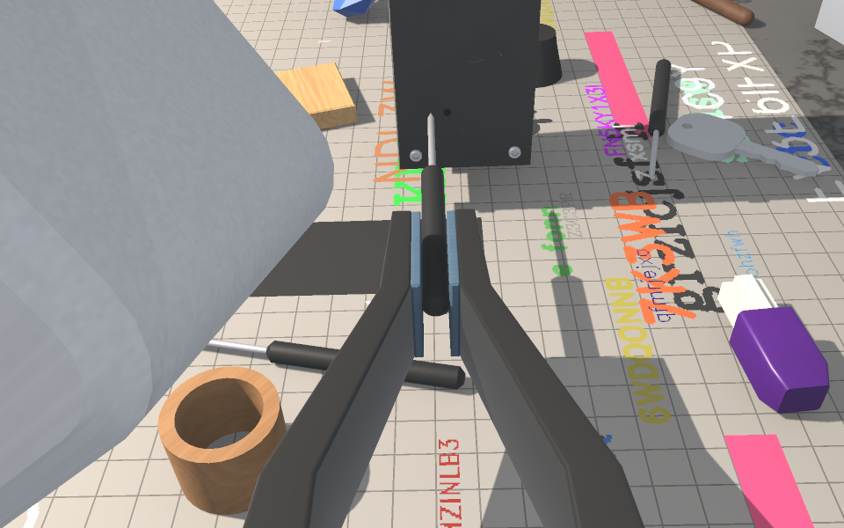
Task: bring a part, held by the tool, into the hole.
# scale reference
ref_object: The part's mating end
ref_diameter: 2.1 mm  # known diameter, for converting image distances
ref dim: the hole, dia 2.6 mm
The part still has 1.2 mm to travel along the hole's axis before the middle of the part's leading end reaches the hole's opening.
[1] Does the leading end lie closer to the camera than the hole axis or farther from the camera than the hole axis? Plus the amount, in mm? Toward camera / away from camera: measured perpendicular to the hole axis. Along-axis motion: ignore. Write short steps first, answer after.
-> Leading end at (430, 113), hole at (447, 112)
Gap along the axis ≈ 1.2 mm
Pushed straight in, it lands at (430, 111)
Its miss has a component of 1.6 px closer to the camera
Scale that way ≈ 2.77 px/mm
Offset = 1.6 / 2.77 = 0.6 mm
Answer: 0.6 mm closer
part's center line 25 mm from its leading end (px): (432, 157)
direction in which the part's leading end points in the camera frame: [-0.01, -0.66, 0.75]
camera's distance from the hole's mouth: 25.5 cm
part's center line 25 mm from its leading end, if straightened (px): (432, 157)
